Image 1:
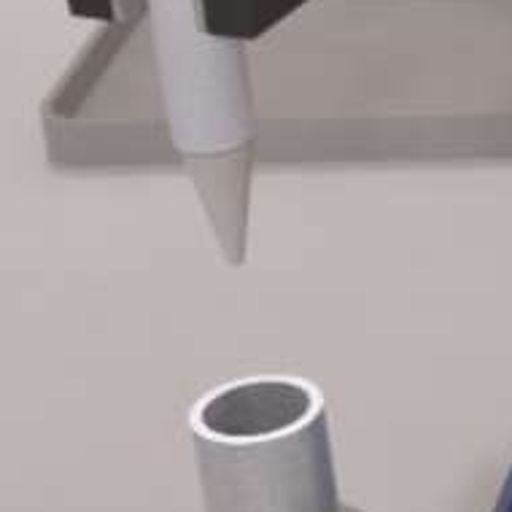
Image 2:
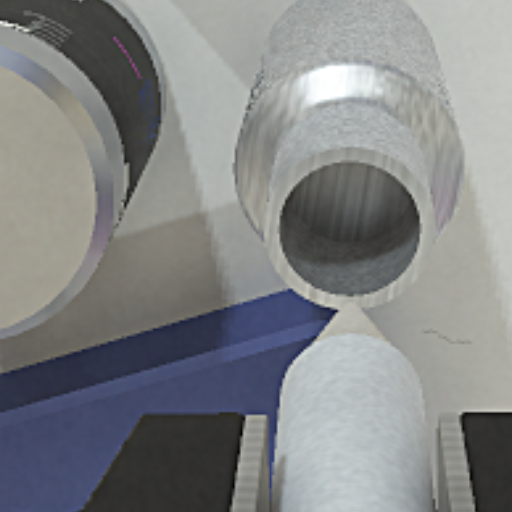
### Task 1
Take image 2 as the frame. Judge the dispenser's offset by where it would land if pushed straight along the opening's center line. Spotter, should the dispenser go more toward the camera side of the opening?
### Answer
Yes
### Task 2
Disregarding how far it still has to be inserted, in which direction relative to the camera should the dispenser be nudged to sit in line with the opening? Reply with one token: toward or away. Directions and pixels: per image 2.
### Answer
toward
